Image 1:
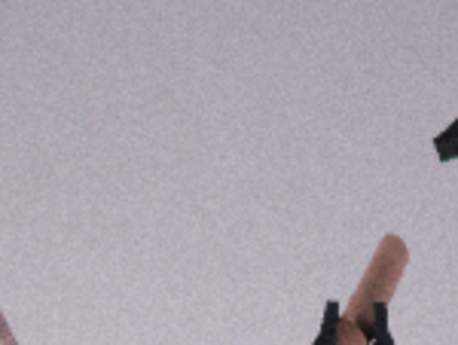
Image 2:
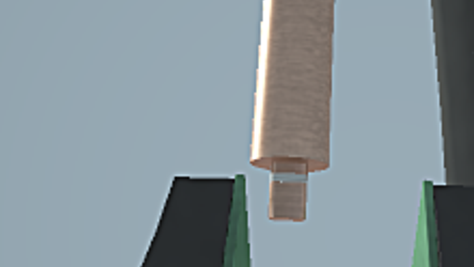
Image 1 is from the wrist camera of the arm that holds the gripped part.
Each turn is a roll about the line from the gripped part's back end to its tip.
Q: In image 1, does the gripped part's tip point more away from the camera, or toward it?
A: Away
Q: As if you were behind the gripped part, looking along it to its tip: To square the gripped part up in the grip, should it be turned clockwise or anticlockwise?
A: Clockwise
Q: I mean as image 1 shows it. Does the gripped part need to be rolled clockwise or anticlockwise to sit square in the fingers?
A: Clockwise
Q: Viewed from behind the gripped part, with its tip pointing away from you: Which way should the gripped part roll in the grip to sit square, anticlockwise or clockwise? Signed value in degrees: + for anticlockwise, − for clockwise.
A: -28
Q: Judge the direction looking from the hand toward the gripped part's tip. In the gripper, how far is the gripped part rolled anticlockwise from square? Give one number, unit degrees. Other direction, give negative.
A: +28
